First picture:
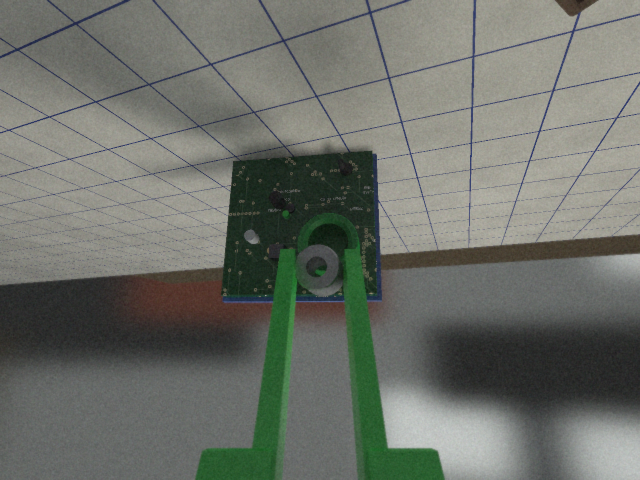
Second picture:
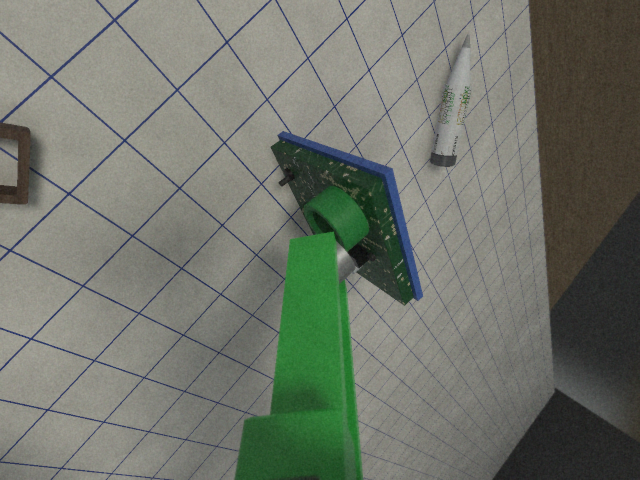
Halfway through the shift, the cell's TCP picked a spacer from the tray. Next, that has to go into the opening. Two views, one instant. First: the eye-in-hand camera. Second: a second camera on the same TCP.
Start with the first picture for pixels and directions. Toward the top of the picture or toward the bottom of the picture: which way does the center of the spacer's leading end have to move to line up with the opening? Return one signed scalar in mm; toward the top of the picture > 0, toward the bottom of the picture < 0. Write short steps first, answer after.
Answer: Leading end at [323, 274], opening at [327, 241]
Gap along the axis ≈ 4.7 mm
Pushed straight in, it lands at [325, 276]
Its miss has a component of 35.2 px toward the bottom of the picture
Scale that way ≈ 2.13 px/mm
Offset = 35.2 / 2.13 = 16.5 mm
=> 16.5
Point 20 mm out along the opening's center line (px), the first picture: [320, 227]
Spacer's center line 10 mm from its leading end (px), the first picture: [319, 269]
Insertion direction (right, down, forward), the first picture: [0.17, 0.28, 0.94]
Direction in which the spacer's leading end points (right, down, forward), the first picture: [0.20, 0.29, 0.94]
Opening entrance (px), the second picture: [323, 230]
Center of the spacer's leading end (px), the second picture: [339, 253]
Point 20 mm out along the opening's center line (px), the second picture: [289, 258]
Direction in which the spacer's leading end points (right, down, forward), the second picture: [0.73, -0.63, 0.25]
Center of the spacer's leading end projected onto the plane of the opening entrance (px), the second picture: [347, 246]

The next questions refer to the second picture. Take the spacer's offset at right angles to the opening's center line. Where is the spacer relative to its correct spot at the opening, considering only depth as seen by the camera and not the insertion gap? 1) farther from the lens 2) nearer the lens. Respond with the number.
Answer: 2

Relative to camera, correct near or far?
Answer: Far
